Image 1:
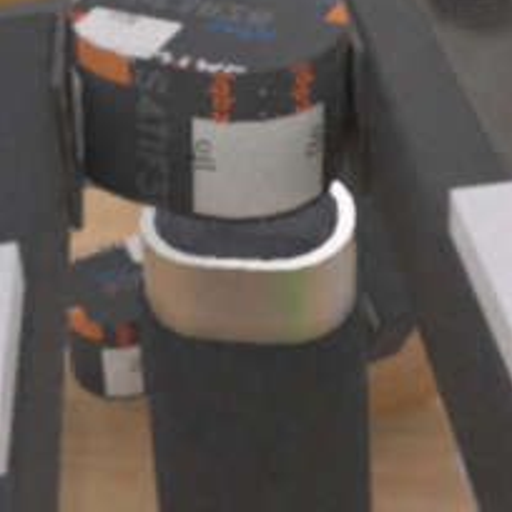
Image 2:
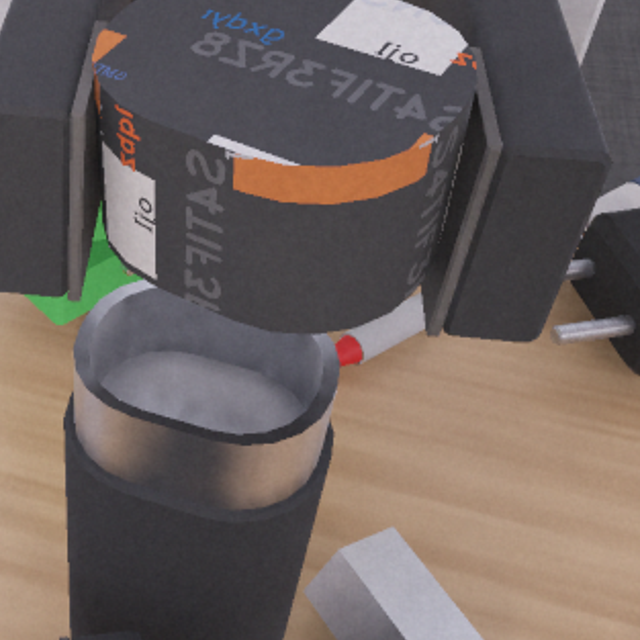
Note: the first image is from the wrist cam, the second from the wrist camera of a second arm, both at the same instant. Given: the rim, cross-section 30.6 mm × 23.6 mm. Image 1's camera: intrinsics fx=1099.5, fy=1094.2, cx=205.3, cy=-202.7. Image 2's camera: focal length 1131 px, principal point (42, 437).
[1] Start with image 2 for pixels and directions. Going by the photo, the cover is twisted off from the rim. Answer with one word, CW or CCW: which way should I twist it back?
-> CCW

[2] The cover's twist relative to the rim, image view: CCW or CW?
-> CW
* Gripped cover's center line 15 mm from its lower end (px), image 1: (207, 51)
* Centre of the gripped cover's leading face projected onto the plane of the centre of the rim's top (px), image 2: (251, 321)
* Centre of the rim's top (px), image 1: (246, 212)
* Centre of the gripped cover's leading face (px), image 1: (208, 152)

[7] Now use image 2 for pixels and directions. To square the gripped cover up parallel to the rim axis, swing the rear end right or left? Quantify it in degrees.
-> 3 degrees right

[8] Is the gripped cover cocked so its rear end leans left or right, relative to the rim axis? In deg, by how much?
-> 3 degrees left

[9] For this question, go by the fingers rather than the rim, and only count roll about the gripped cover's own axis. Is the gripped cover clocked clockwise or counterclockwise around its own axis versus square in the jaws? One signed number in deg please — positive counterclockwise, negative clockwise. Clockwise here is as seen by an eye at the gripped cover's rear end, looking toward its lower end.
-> -29

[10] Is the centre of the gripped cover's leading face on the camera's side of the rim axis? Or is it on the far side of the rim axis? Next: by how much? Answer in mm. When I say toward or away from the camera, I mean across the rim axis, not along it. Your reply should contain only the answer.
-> 6.5 mm to the far side

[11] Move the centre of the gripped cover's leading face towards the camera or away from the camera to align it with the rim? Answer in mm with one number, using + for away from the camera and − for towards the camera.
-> -6.5
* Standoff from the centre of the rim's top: 14.6 mm
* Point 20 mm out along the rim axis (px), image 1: (238, 89)
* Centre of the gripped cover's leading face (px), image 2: (265, 226)
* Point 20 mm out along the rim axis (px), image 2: (220, 221)
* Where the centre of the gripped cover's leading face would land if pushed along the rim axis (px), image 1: (215, 244)
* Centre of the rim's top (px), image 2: (205, 355)
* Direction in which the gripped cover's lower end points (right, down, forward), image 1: [0.01, 0.97, 0.25]
